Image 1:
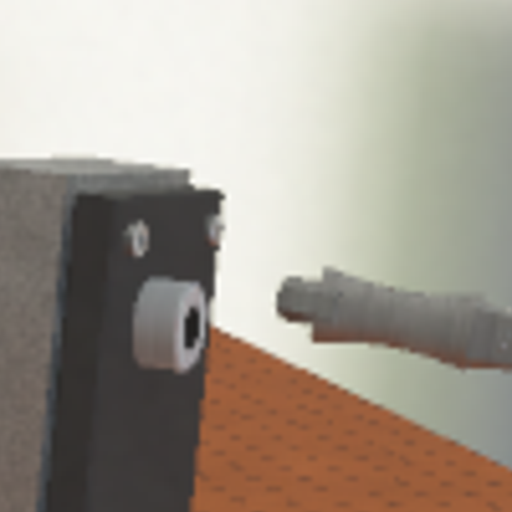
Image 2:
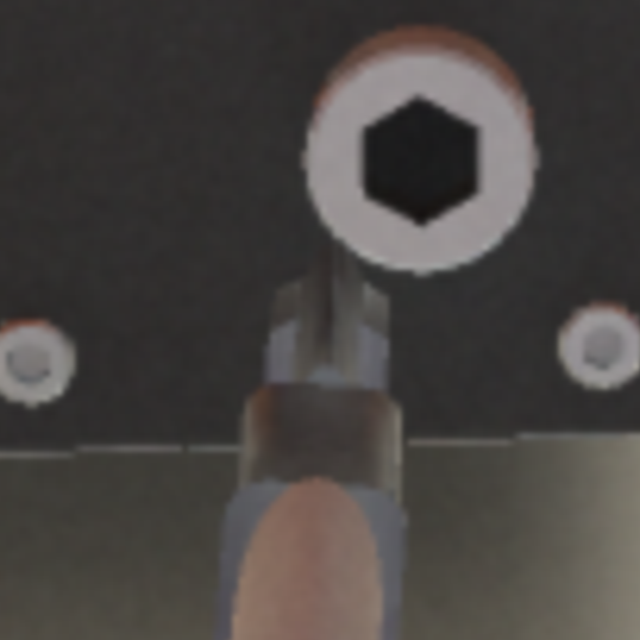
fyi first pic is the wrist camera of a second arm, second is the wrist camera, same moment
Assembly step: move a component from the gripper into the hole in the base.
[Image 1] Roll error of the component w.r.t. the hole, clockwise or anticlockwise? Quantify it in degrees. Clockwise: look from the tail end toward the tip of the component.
Clockwise, 6°

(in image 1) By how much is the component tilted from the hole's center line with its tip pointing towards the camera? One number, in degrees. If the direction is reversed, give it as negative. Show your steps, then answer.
If it were straight, the component would be seen about 73° from end-on
It's seen about 72° from end-on
Its tail end leans 73 - 72 = 1° nearer to the camera, so its tip points further from the camera
=> -1

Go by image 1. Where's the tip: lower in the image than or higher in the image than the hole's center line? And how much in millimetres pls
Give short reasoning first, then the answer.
Tip at (282, 297), hole at (192, 327)
Gap along the axis ≈ 10.6 mm
Pushed straight in, it lands at (206, 286)
Its miss has a component of 43.2 px toward the top of the picture
Scale that way ≈ 7.56 px/mm
Offset = 43.2 / 7.56 = 5.7 mm
=> Higher, 5.7 mm

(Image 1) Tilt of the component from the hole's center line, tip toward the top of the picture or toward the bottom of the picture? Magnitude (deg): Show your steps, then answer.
Tip at (282, 297)
30 mm back along its center line: (501, 338)
If it were straight, that would be at (504, 328)
The difference has a component of 10.2 px toward the bottom of the picture
At about 7.78 px/mm, that's 10.2 / 7.78 = 1.3 mm
Its tail end leans asin(1.3 / 30) = 2° that way, so its tip points toward the top of the picture
=> Up, 2°

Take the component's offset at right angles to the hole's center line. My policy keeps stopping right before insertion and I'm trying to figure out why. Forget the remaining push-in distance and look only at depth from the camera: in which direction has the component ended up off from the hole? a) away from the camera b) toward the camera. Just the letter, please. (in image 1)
a

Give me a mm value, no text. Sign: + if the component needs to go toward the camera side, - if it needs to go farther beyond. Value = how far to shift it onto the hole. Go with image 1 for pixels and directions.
3.6

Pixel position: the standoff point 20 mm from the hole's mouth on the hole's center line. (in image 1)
(337, 349)

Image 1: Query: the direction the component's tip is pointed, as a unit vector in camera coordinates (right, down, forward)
[-0.95, -0.19, 0.24]

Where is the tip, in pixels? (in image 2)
(329, 324)

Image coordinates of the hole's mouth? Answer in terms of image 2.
(420, 161)

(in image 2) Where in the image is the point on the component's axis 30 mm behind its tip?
(314, 532)

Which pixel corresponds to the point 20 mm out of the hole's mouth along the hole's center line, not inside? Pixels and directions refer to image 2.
(415, 266)

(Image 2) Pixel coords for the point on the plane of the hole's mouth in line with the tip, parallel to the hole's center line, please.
(339, 264)

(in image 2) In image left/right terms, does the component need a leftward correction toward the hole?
No

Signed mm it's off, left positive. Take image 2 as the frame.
4.1 mm
